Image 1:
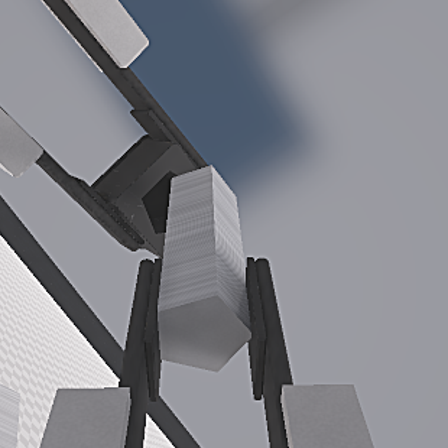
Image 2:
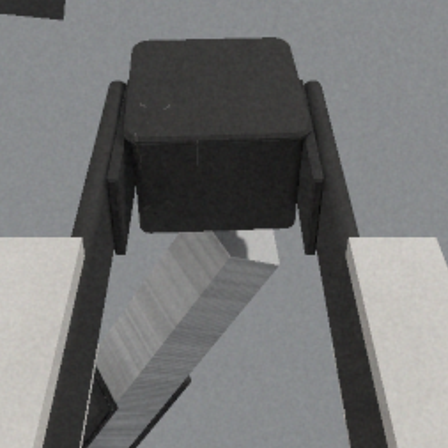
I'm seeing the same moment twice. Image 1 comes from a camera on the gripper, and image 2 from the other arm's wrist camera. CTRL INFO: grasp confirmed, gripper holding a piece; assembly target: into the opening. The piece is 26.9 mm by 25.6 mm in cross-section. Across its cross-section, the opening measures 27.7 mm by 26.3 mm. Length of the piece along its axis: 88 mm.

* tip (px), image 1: (201, 197)
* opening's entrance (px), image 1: (171, 204)
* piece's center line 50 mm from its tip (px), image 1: (201, 261)
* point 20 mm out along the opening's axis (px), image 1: (193, 213)
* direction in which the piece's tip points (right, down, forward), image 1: [-0.02, -0.57, 0.82]
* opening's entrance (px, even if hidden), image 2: (214, 177)
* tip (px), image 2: (241, 229)
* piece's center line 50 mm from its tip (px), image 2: (153, 342)
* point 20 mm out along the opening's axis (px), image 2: (214, 231)
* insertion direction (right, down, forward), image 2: [0.00, -0.81, -0.59]
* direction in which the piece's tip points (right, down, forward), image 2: [0.51, -0.76, -0.40]
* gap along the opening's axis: 18 mm
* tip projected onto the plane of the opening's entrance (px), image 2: (242, 180)
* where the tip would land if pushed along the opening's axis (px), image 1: (181, 190)

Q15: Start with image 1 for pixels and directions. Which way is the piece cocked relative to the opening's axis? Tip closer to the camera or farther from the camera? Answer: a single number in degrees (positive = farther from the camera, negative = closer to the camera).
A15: 22

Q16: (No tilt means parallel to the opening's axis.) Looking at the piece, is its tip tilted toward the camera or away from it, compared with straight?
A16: away

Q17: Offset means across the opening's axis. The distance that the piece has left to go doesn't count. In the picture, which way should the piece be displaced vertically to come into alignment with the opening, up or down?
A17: Down

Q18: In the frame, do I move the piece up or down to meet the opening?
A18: down

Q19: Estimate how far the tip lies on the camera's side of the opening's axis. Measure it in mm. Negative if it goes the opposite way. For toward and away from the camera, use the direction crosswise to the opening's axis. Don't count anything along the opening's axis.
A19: -2

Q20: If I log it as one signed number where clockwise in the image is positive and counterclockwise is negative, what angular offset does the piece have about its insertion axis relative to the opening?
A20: 16°

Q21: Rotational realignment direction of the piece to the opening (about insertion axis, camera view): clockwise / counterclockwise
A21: counterclockwise

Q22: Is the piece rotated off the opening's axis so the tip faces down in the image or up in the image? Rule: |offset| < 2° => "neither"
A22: up

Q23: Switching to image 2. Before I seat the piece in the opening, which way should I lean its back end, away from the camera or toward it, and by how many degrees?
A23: Away from the camera, by 9 degrees.

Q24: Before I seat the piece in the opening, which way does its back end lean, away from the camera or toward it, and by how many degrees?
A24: Toward the camera, by 9 degrees.

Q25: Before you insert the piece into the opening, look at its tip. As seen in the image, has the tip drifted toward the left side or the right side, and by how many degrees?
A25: The right side, 31 degrees

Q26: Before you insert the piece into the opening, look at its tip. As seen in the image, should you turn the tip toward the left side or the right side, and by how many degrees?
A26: The left side, 31 degrees
